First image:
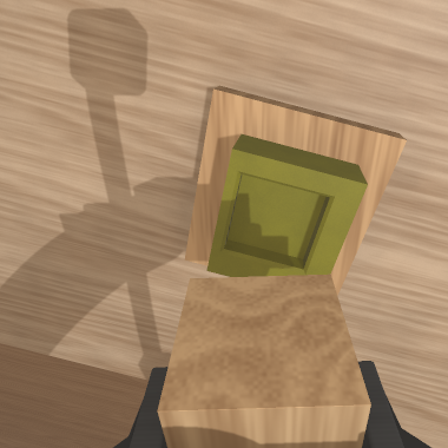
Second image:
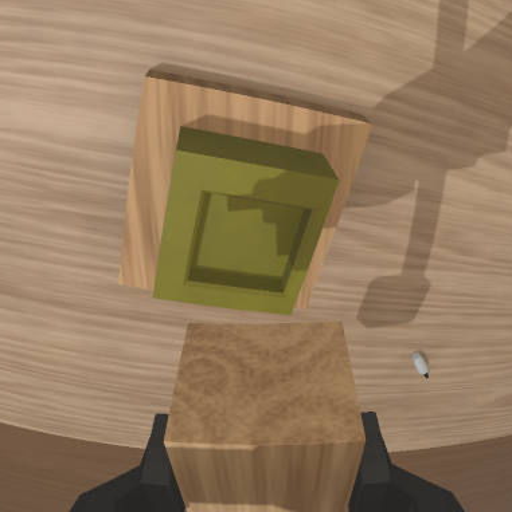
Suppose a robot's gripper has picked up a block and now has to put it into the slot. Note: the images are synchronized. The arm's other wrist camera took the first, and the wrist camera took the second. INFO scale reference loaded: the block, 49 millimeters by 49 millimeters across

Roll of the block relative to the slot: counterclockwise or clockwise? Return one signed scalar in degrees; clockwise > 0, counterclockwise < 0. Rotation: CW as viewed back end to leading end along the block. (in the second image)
-15
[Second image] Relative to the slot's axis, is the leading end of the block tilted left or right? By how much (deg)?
right, 6°
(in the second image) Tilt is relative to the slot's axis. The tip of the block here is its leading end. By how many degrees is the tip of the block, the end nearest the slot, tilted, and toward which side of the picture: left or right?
6° to the right
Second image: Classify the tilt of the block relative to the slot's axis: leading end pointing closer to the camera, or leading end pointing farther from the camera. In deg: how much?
farther, 3°
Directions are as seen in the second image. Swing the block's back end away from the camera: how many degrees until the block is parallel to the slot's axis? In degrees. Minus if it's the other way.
3
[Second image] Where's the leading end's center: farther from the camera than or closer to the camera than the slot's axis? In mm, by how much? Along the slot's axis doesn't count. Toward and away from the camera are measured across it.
0 mm
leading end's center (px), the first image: (261, 326)
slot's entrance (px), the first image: (273, 226)
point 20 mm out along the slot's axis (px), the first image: (271, 244)
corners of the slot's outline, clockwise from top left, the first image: (240, 175), (330, 198), (303, 271), (223, 250)
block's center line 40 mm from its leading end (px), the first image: (265, 438)
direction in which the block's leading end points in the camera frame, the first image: [-0.02, -0.48, 0.88]
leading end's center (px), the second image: (265, 374)
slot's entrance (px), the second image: (247, 249)
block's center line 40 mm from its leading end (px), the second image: (265, 471)
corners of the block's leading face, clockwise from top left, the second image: (188, 322), (341, 321), (330, 414), (203, 415)
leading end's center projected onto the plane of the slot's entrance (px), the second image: (246, 249)
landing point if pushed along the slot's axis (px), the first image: (274, 225)
